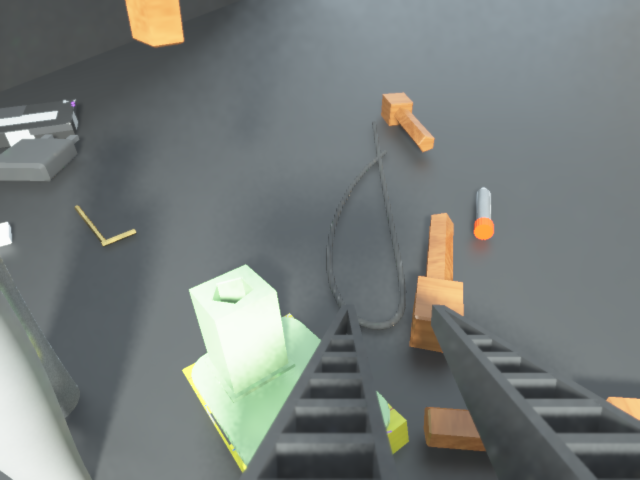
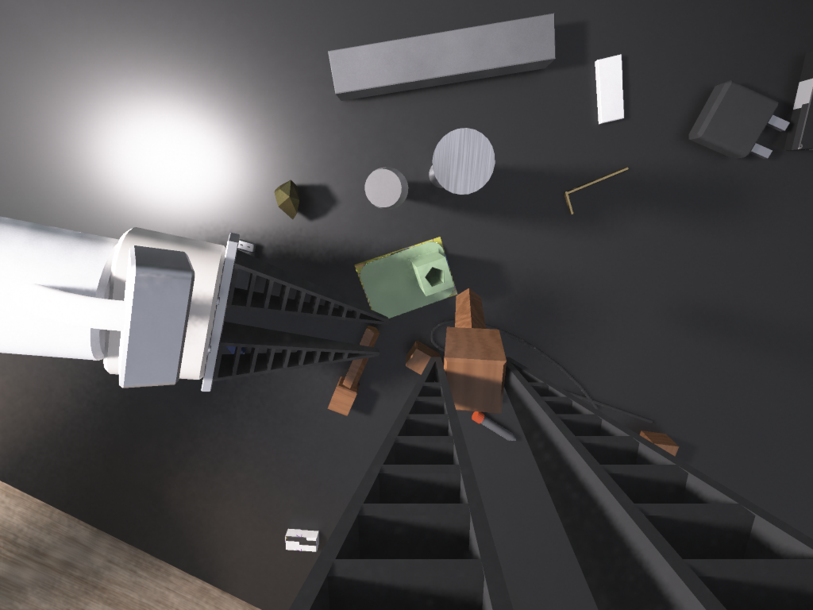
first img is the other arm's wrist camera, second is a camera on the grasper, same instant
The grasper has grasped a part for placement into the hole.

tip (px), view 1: (161, 39)
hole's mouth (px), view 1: (231, 290)
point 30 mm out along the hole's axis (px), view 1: (215, 221)
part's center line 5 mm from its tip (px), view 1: (158, 20)
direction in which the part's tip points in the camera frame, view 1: [-0.07, 0.74, 0.67]
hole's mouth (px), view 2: (435, 277)
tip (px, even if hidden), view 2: (468, 299)
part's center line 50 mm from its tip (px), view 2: (470, 336)
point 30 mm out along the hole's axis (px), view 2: (443, 284)
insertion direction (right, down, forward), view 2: [-0.11, -0.25, 0.96]
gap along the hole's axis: 89 mm
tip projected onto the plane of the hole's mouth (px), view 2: (439, 273)
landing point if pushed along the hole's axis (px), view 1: (222, 288)
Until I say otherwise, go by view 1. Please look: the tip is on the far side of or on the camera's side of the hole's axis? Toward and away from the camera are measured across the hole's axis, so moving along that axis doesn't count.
far side
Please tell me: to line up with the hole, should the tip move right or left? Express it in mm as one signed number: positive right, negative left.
3
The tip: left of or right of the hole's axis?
left
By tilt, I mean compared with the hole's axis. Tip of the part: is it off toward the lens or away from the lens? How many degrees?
Away from the lens, 14°
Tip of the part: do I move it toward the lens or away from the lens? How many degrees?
Toward the lens, 14°
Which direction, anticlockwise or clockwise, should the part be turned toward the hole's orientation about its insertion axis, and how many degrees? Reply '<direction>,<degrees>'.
anticlockwise,18
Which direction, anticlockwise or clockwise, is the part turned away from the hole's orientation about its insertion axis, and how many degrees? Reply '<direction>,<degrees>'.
clockwise,18
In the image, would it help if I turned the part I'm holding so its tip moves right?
Yes
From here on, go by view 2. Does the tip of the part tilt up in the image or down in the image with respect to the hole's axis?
up
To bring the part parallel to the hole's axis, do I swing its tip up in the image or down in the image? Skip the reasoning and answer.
down
